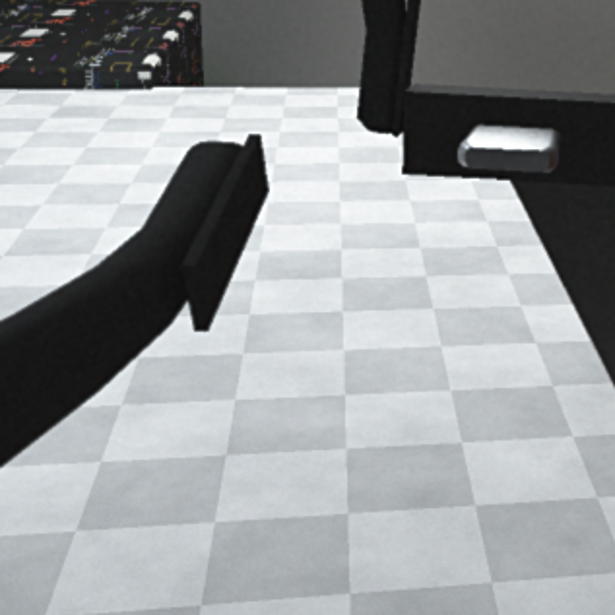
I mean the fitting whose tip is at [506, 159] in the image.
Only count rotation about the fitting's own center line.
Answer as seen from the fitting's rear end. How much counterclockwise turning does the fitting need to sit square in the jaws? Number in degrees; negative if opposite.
6

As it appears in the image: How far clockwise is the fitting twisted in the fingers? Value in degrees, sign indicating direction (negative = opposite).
-6

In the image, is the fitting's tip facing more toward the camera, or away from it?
Toward
